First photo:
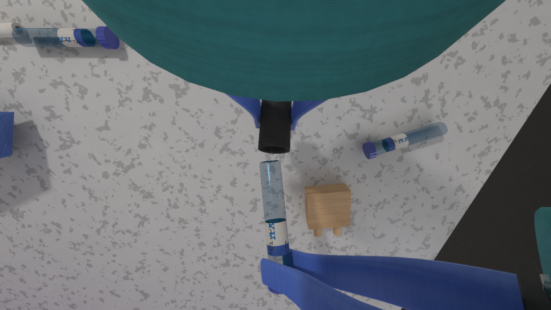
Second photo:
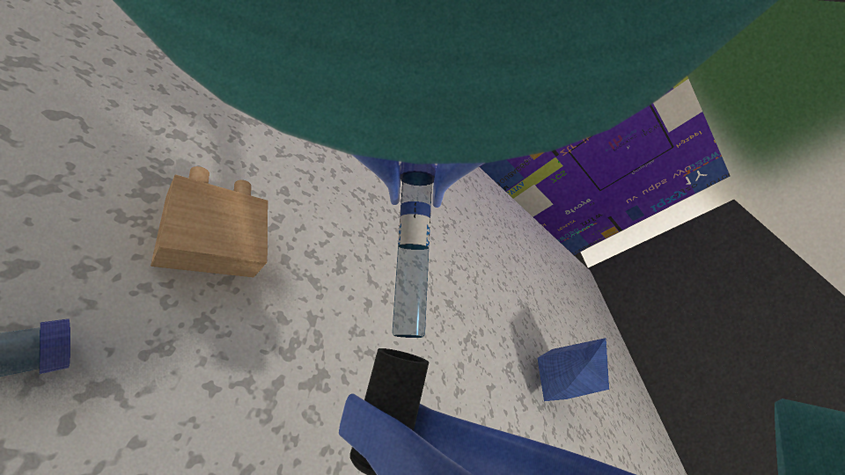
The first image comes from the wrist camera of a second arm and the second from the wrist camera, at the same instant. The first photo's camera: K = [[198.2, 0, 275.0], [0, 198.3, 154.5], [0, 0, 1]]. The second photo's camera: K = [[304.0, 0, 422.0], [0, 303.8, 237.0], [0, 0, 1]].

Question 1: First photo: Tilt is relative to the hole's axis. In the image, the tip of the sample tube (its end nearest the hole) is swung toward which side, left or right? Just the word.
left

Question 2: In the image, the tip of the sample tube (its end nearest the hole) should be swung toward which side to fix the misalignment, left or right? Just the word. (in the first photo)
right

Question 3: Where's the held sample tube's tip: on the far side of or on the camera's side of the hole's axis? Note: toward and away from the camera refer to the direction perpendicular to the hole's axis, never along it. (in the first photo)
Far side

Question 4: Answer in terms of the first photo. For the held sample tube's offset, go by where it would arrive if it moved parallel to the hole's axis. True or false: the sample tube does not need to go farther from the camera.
True

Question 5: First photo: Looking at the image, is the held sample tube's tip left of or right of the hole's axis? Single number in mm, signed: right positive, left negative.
-2.1

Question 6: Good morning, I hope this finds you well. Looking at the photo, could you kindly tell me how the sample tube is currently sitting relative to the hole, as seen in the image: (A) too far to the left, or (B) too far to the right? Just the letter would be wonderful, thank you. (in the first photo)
A

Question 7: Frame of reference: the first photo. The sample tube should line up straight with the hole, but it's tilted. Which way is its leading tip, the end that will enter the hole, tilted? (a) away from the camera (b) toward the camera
b

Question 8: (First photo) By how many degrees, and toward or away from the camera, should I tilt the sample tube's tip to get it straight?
7 degrees, away from the camera.
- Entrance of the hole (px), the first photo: [274, 149]
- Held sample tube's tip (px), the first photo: [269, 161]
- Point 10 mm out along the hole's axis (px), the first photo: [273, 166]
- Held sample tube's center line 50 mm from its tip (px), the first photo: [278, 250]
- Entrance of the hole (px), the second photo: [403, 355]
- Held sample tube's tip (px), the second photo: [408, 336]
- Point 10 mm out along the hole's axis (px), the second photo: [410, 327]
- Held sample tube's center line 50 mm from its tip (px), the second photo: [415, 207]
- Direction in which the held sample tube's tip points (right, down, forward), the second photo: [-0.05, 0.97, -0.22]
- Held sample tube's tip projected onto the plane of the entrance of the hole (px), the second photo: [404, 354]
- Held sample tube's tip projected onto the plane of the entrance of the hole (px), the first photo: [270, 150]
